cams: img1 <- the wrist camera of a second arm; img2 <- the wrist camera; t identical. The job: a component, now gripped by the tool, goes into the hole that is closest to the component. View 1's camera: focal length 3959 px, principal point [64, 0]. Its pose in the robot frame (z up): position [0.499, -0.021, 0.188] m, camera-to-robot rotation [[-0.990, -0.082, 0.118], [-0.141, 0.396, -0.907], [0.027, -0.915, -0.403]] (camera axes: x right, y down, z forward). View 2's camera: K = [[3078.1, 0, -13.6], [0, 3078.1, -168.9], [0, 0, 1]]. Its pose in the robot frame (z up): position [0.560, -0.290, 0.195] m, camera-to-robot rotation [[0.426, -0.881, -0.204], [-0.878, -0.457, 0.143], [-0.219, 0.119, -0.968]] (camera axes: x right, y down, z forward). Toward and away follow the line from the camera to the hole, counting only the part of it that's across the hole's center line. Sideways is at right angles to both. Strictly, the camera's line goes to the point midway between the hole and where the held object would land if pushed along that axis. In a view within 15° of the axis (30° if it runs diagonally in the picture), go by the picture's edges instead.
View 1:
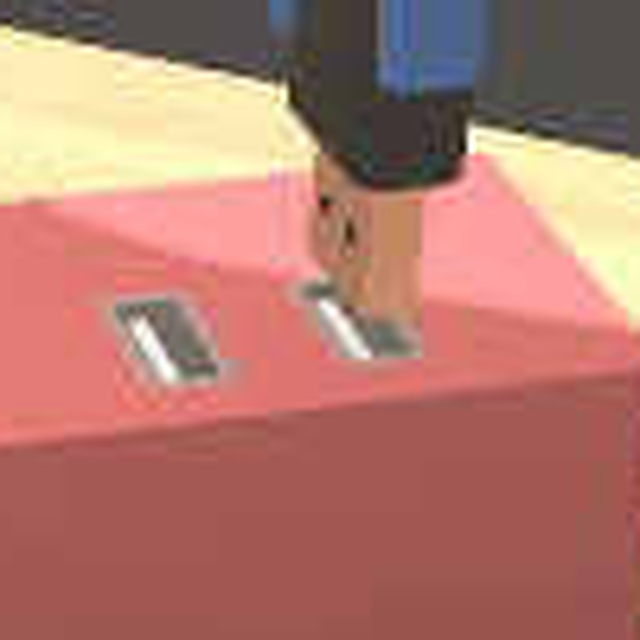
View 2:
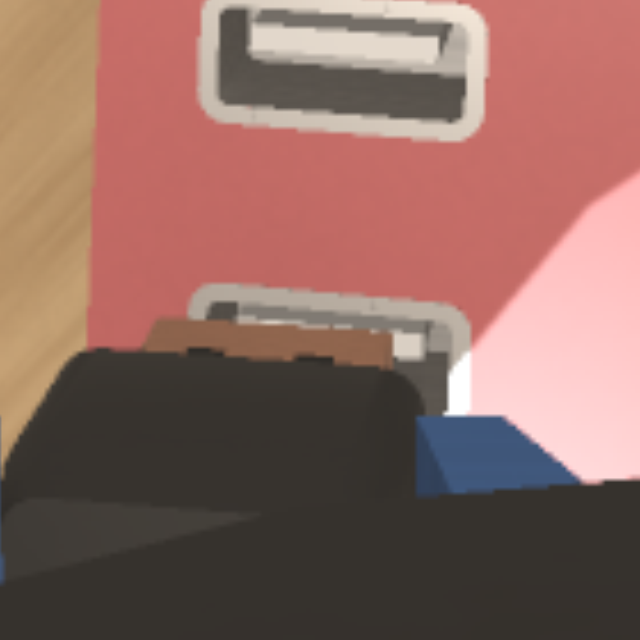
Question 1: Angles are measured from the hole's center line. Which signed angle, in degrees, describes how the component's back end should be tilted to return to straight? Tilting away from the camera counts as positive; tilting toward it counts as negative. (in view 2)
-2°
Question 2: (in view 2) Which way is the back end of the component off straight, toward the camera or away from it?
Away from the camera, by 2°.
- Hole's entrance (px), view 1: [355, 318]
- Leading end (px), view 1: [359, 283]
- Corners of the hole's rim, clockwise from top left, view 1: [298, 285], [359, 278], [415, 353], [351, 360]
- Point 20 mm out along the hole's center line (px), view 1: [370, 87]
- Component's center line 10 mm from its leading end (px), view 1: [370, 167]
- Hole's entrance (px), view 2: [326, 359]
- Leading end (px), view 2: [273, 365]
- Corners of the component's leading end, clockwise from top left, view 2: [156, 314], [393, 330], [392, 416], [155, 400]
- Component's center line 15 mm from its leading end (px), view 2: [230, 468]
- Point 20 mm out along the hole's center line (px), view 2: [277, 485]
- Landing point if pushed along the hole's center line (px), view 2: [284, 341]
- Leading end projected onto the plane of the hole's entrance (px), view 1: [356, 333]
